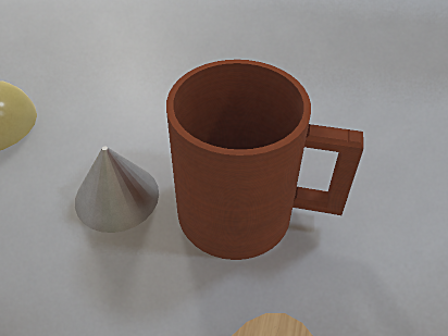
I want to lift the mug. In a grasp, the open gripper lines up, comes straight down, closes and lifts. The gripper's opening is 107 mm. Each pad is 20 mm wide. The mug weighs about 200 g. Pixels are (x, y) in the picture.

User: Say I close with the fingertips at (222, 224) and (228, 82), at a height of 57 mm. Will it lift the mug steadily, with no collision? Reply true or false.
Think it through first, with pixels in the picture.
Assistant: Way in: clear.
The fingers overlap it by 33 mm from their tips.
Width at the pads: 71 mm
Once gripped, the pads press on it head-on.
Weight: about 200 g
Center of mass: (246, 170), 13 mm horizontally from the middle of where it's gripped
The pads can hold that.
Answer: true
